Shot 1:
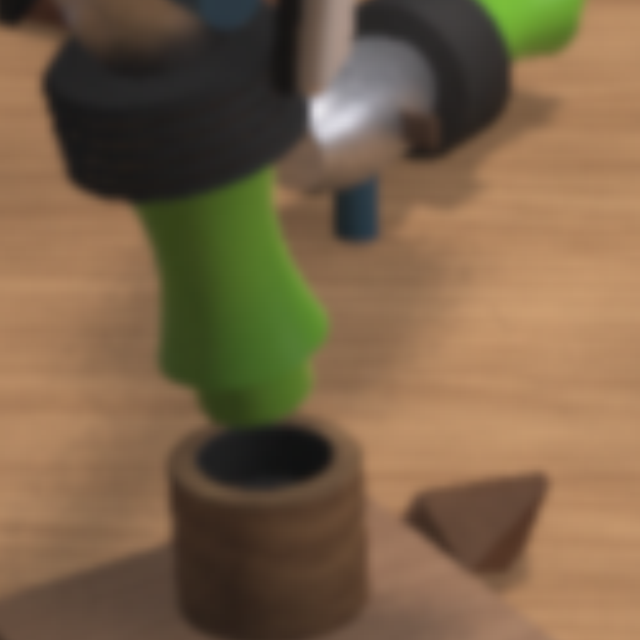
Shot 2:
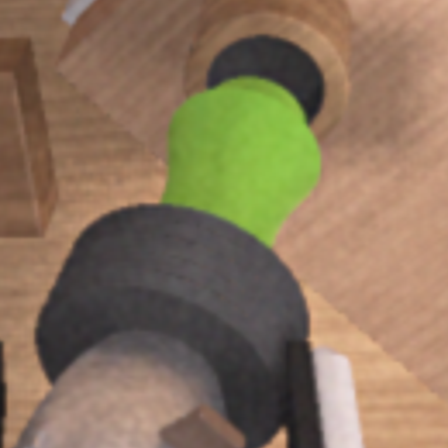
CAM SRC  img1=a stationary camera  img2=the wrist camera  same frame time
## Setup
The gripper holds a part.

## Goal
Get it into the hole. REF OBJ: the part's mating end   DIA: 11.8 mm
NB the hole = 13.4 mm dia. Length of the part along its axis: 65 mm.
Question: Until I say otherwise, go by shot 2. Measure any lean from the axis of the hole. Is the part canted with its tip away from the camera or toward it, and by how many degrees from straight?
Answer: Tip toward the camera, 7°

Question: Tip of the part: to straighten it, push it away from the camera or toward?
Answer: Away

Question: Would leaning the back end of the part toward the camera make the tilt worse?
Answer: No

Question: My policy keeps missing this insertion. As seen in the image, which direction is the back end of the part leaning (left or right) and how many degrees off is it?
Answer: Left, 7 degrees

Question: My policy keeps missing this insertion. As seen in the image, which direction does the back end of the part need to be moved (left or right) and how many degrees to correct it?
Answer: Right, 7 degrees

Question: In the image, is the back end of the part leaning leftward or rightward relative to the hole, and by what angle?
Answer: Leftward, 7°
